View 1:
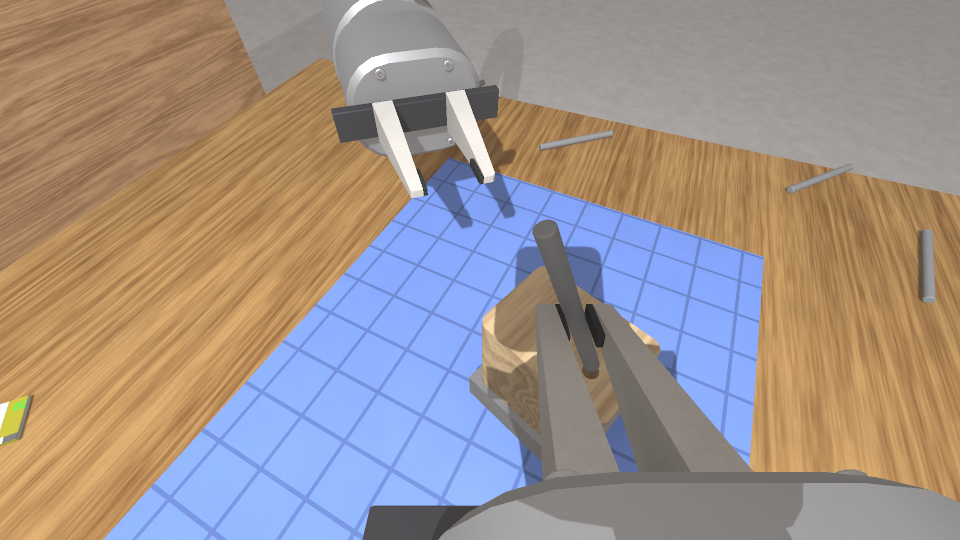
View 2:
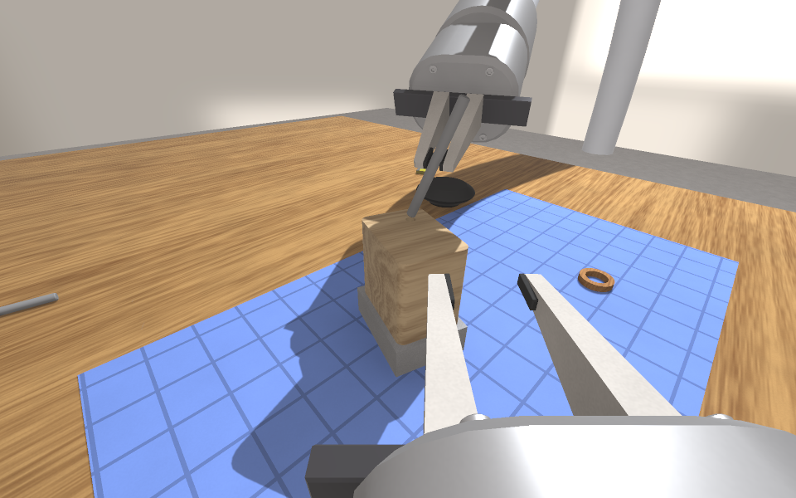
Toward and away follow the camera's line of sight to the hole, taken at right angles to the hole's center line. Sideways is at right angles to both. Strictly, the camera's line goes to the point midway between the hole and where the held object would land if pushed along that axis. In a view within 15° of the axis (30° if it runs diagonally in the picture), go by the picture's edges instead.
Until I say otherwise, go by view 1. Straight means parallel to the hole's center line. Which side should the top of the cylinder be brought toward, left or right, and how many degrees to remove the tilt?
Right, 18°
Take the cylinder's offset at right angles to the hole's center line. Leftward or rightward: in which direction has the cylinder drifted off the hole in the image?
Leftward
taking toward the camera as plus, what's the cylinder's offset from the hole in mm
-1 mm
